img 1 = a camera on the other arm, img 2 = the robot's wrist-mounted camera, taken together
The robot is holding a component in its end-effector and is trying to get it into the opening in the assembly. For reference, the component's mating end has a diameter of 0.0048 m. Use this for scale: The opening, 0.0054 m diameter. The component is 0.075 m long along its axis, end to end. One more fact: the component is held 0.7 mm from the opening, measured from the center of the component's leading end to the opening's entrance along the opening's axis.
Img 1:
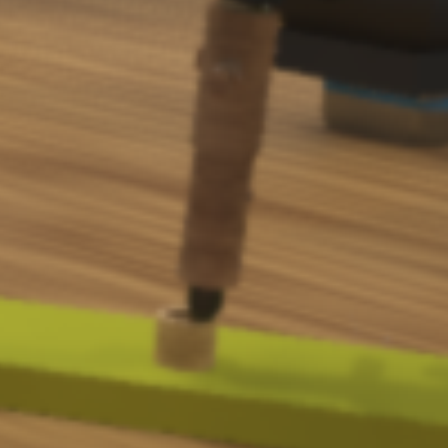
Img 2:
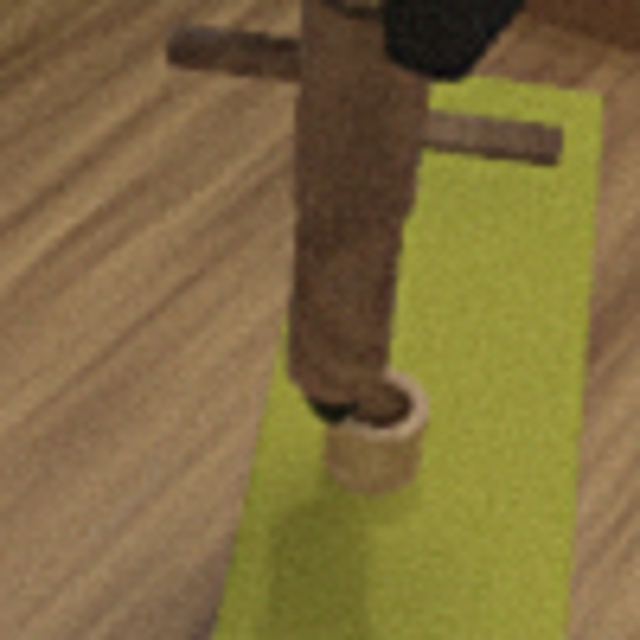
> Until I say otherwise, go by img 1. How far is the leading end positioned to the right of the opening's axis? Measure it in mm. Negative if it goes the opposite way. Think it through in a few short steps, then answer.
Leading end at [202, 319], opening at [187, 314]
Gap along the axis ≈ 0.7 mm
Pushed straight in, it lands at [202, 325]
Its miss has a component of 15.6 px to the right
Scale that way ≈ 7.78 px/mm
Offset = 15.6 / 7.78 = 2.0 mm
=> 2.0

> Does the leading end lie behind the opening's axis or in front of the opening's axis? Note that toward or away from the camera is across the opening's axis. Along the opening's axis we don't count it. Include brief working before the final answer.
Img 1: leading end at [202, 319], opening at [187, 314]
Img 2: leading end at [331, 412], opening at [378, 402]
Let g be the gap along the axis, d the offset away from img 1's camera, and s the offset to the right in img 1
s ≈ 2.0 mm
In img 1 it looks -0.5 mm out along the axis: 0.96 g + 0.3 d = -0.5
In img 2 it looks -3.6 mm across the axis (right is positive): 0.99 d + 0.15 s = -3.6
Solving: g = 0.7 mm, d = -3.9 mm
=> In front

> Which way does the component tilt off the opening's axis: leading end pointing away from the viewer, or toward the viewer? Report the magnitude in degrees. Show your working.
If it were straight, the component would be seen about 73° from end-on
It's seen about 72° from end-on
Its back end leans 73 - 72 = 1° toward the viewer, so its leading end points away from the viewer
=> Away, 1°

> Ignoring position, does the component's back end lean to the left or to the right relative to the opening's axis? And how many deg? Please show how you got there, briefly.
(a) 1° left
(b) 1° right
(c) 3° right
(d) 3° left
Leading end at [202, 319]
30 mm back along its center line: [232, 90]
If it were straight, that would be at [219, 88]
The difference has a component of 13.1 px to the right
At about 8.09 px/mm, that's 13.1 / 8.09 = 1.6 mm
Its back end leans asin(1.6 / 30) = 3° that way, so its leading end points to the left
=> c
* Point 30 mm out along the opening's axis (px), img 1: [203, 87]
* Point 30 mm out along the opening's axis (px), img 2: [423, 89]
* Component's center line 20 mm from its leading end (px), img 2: [350, 221]
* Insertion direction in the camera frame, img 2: [-0.09, 0.68, 0.73]
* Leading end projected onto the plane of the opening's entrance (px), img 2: [330, 418]
